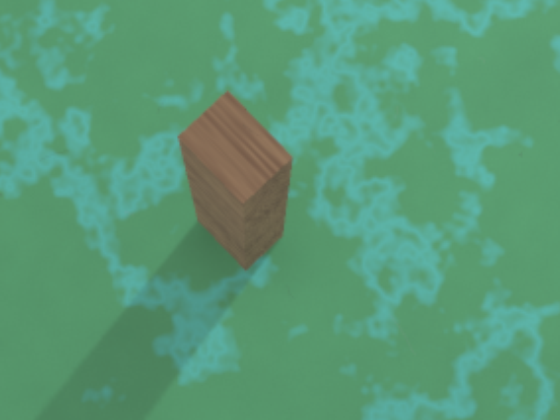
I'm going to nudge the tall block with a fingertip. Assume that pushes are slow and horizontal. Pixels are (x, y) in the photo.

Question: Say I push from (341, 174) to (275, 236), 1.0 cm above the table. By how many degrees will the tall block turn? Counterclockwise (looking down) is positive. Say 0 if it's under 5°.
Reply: -25
